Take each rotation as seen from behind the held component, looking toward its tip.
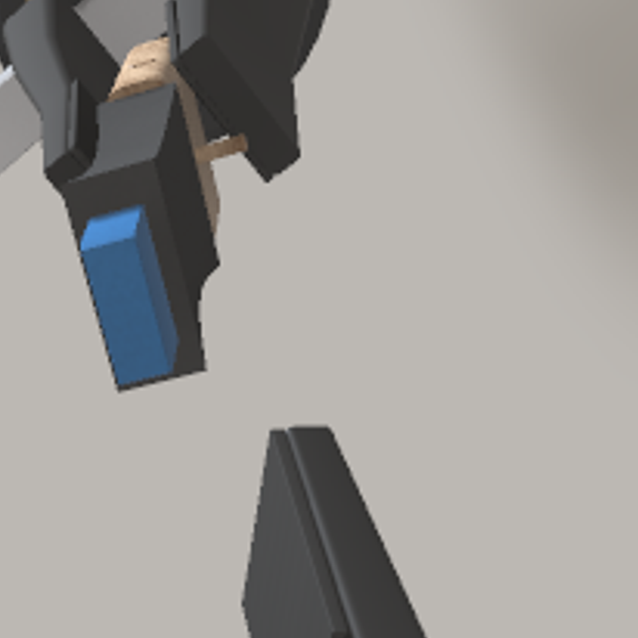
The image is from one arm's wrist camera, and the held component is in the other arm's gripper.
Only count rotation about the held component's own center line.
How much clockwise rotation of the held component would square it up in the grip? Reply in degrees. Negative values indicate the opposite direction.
24
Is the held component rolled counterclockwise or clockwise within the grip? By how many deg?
Counterclockwise, 24°
